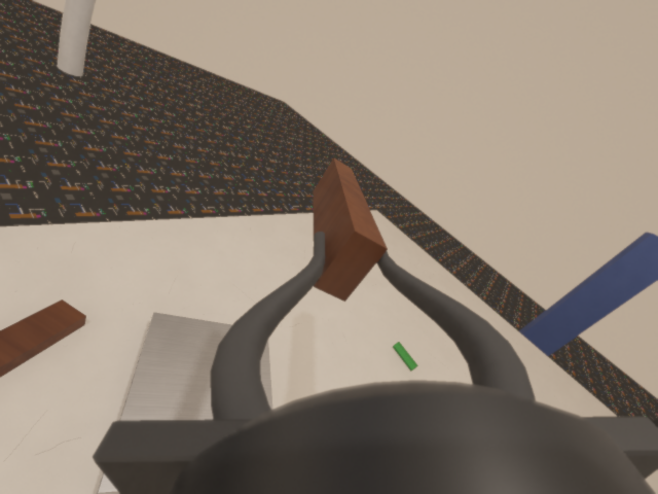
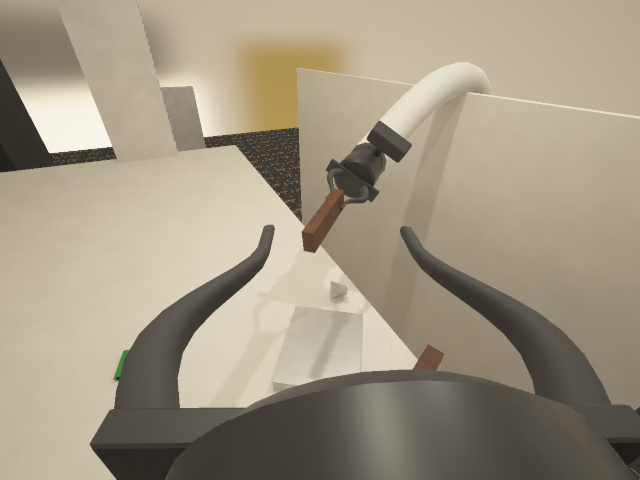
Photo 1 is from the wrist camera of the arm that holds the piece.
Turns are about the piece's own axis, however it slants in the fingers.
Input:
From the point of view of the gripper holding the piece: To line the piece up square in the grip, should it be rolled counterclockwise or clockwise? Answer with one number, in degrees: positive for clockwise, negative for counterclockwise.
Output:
-31
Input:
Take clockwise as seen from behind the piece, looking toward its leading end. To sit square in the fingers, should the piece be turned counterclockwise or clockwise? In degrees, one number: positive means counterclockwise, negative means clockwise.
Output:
+31
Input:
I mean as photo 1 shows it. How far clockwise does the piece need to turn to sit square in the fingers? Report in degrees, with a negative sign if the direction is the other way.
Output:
-31
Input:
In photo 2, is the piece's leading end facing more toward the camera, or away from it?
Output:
toward
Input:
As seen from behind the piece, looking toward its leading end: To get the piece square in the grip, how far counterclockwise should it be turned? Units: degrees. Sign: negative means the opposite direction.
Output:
+31
